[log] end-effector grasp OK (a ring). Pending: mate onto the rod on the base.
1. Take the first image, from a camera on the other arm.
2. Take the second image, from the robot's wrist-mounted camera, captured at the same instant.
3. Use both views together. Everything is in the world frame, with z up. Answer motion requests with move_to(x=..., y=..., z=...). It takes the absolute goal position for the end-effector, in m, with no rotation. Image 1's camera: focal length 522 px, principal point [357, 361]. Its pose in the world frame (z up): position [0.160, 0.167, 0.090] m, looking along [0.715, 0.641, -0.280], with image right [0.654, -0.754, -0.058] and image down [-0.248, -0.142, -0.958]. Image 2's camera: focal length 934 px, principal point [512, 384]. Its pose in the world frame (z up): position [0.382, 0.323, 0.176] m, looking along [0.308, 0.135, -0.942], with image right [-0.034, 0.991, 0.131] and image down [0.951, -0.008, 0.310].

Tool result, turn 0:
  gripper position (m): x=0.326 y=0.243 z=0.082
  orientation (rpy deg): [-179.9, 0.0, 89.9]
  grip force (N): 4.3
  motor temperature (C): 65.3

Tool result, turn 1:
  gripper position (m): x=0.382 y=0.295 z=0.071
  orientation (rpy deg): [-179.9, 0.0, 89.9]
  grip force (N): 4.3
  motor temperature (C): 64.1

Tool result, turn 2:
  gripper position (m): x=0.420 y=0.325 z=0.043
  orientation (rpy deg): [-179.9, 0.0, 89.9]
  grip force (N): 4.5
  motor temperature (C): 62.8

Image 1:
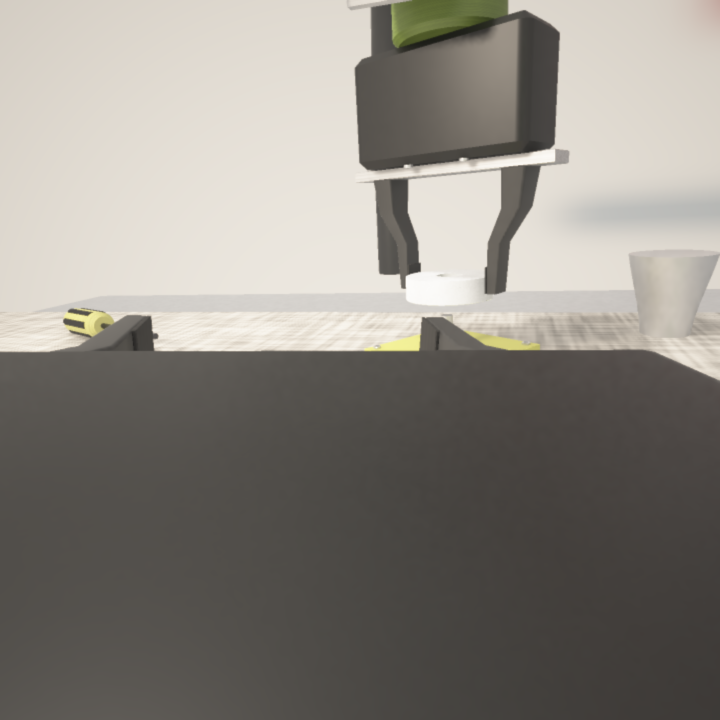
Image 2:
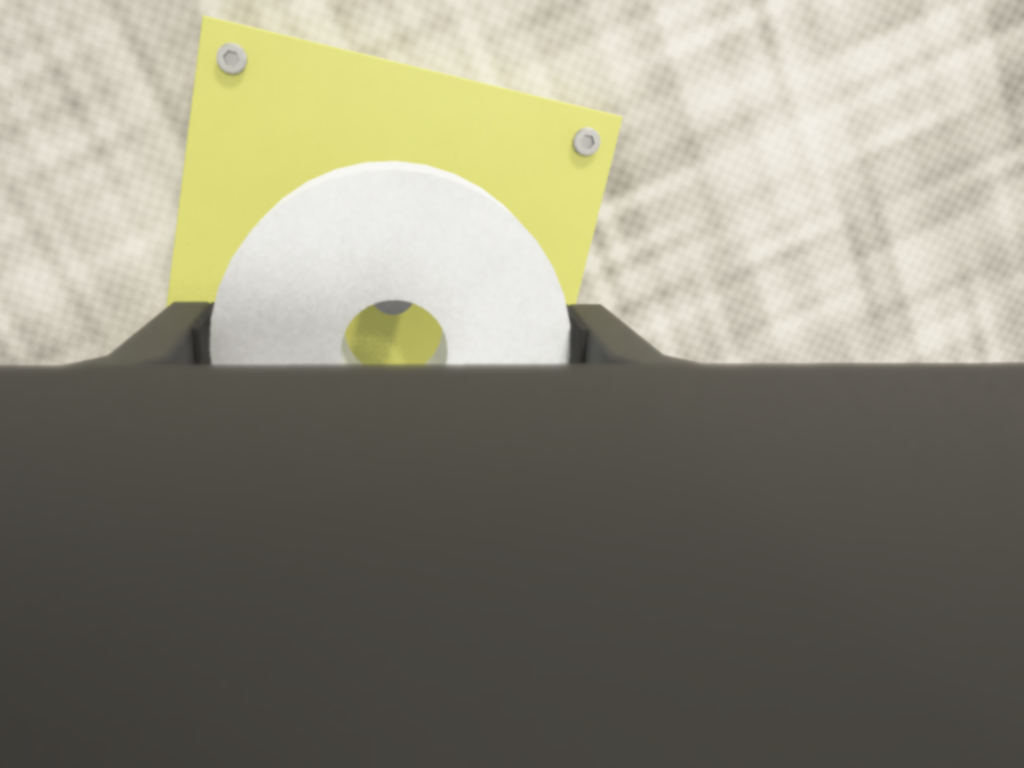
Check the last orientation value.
[-179.9, 0.0, 89.9]

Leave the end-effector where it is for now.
move_to(x=0.420, y=0.325, z=0.043)

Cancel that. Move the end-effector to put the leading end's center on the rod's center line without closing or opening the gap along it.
move_to(x=0.417, y=0.325, z=0.043)

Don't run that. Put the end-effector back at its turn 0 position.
move_to(x=0.326, y=0.243, z=0.082)
